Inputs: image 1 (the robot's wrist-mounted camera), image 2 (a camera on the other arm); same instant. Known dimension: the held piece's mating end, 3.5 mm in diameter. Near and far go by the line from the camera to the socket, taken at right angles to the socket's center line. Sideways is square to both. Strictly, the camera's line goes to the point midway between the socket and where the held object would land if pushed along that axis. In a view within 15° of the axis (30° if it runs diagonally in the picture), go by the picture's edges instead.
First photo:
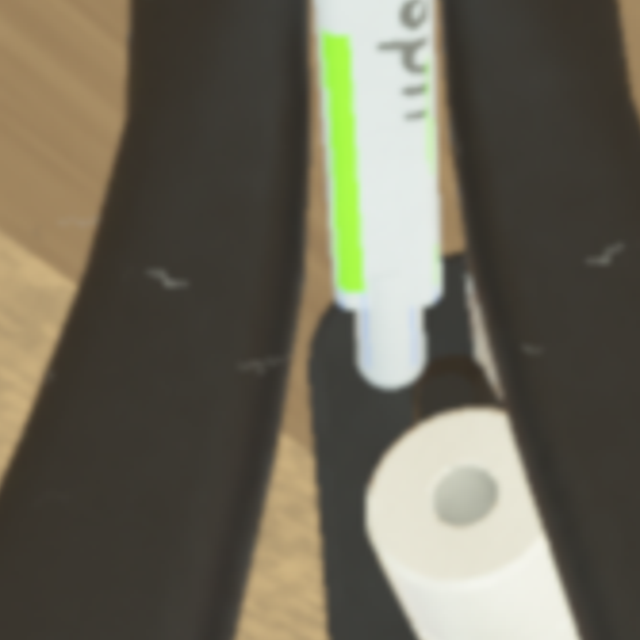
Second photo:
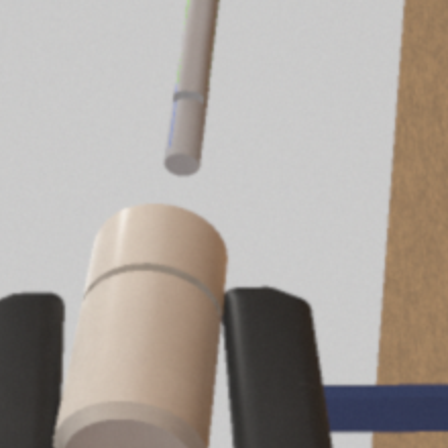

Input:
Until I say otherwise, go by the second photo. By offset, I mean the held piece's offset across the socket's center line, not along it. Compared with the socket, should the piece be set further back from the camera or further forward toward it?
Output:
Further forward
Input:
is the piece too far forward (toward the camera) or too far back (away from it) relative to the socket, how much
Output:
too far back, 1 mm
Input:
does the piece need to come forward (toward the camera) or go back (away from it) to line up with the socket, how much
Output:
forward, 1 mm
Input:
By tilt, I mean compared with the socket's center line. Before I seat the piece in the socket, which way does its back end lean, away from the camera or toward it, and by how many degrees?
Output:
Toward the camera, by 12 degrees.
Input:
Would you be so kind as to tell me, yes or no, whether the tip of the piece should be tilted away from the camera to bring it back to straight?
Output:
No
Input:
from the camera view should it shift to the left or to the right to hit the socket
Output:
to the left
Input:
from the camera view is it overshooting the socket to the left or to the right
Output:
to the right
